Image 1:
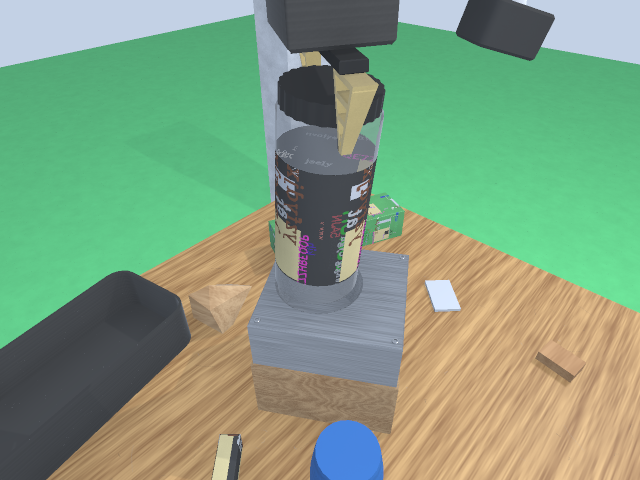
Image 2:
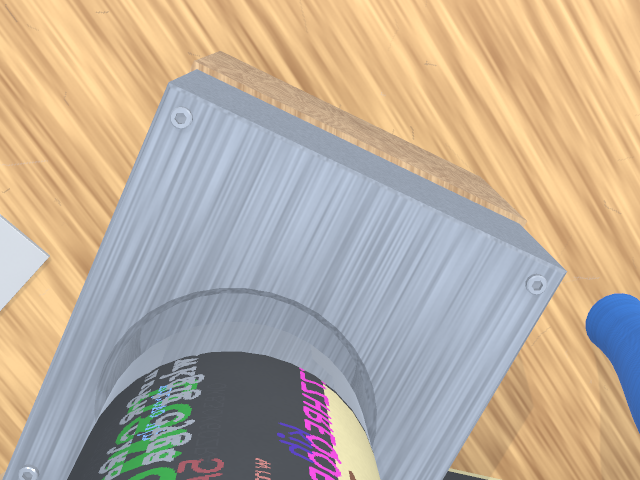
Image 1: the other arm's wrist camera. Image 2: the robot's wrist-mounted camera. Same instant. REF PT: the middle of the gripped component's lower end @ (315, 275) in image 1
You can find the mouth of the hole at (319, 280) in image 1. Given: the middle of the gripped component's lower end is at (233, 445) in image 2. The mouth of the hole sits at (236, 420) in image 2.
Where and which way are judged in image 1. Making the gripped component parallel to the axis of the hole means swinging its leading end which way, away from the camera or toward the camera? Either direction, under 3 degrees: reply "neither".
neither
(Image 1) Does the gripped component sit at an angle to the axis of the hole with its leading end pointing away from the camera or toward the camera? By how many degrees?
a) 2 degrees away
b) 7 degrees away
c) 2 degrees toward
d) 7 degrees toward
a
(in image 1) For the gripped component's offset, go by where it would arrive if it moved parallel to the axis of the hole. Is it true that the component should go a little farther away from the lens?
Yes
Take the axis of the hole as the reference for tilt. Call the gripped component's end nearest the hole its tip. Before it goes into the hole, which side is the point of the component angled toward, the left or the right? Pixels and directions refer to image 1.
It's angled toward the left.
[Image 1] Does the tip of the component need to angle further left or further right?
Further right
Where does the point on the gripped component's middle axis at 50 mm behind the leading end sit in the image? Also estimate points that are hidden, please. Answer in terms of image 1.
(320, 223)
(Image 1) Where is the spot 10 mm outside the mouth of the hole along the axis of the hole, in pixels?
(319, 271)
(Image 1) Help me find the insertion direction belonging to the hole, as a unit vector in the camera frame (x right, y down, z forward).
[0.01, 0.79, 0.62]
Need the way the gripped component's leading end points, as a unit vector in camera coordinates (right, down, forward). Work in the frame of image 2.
[-0.06, -0.22, 0.97]
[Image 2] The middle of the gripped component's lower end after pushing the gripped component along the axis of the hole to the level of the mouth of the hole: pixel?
(236, 430)
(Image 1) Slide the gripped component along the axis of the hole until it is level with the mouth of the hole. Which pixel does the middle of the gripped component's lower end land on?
(315, 281)
